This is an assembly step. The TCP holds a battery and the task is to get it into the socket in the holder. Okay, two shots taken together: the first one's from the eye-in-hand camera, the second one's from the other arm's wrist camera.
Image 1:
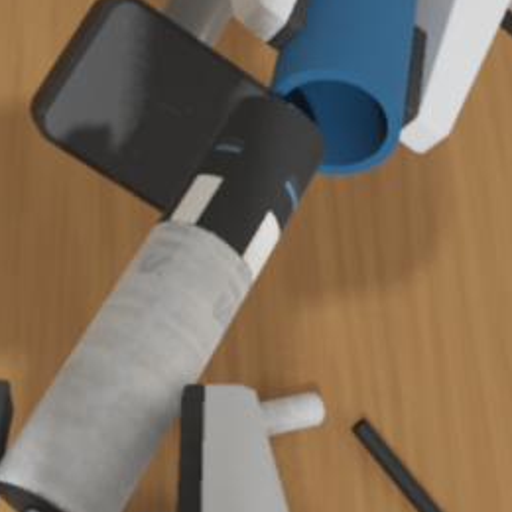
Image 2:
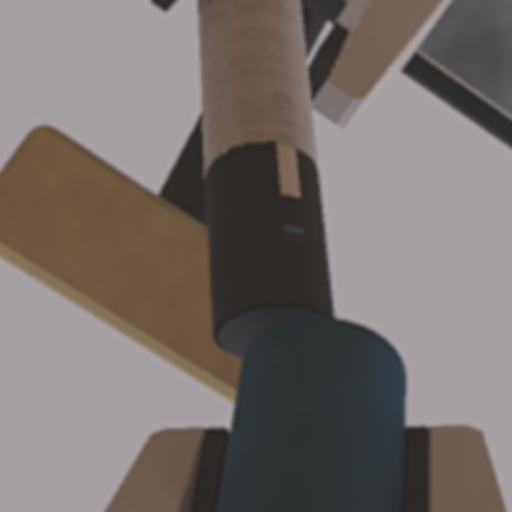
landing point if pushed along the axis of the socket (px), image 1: [282, 117]
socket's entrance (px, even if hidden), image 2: [323, 376]
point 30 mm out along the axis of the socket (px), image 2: [342, 167]
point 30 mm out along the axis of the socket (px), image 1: [285, 361]
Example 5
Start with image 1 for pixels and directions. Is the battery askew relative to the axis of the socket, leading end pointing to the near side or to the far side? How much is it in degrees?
near side, 11 degrees
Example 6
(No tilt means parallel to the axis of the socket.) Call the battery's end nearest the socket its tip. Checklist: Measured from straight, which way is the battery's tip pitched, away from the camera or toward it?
The tip is pitched 11° toward the camera.
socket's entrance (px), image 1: [331, 124]
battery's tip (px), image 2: [274, 335]
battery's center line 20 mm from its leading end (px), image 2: [260, 150]
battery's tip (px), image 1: [279, 131]
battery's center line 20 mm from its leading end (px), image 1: [185, 284]
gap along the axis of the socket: 2 mm
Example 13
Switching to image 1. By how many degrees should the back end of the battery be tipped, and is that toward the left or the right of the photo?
15°, toward the right.
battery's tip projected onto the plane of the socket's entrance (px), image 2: [272, 354]
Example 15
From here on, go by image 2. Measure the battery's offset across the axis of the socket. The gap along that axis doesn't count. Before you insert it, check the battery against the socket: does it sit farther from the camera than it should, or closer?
Closer
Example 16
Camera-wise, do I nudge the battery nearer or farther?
farther
